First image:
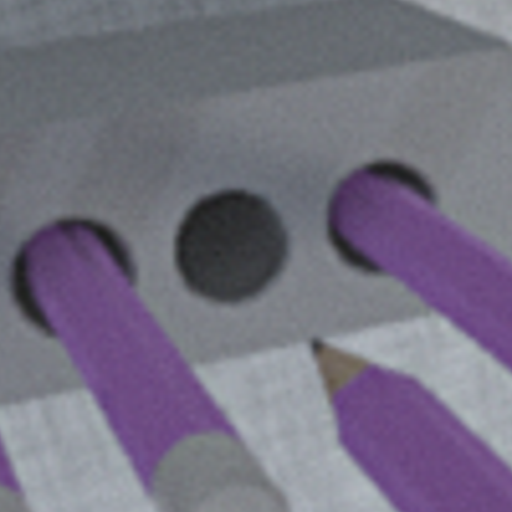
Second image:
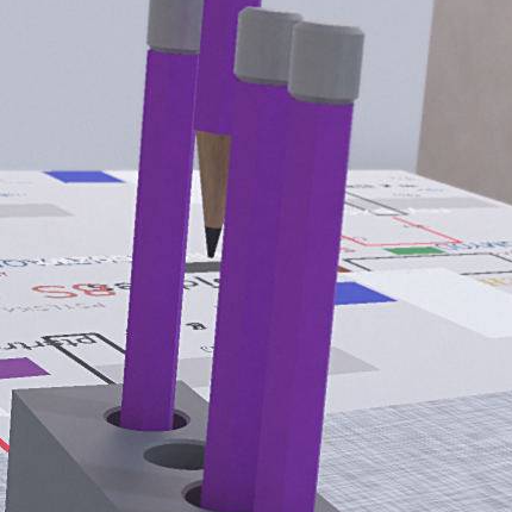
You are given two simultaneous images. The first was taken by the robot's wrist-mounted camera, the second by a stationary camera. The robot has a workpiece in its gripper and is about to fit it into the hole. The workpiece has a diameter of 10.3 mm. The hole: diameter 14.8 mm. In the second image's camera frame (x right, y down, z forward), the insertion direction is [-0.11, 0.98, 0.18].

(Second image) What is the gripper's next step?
It's lined up and straight, so guide it straight in.
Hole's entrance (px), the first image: [232, 247]
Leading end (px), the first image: [313, 342]
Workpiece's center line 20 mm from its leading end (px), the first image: [371, 404]
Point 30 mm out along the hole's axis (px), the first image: [299, 315]
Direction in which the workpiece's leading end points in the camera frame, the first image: [-0.35, -0.27, 0.90]
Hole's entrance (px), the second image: [186, 454]
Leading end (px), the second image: [210, 257]
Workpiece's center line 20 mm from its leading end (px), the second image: [220, 141]
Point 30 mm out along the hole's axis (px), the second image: [199, 287]
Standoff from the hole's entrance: 35.3 mm
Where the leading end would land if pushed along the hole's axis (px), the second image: [194, 453]
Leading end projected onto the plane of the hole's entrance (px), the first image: [232, 258]
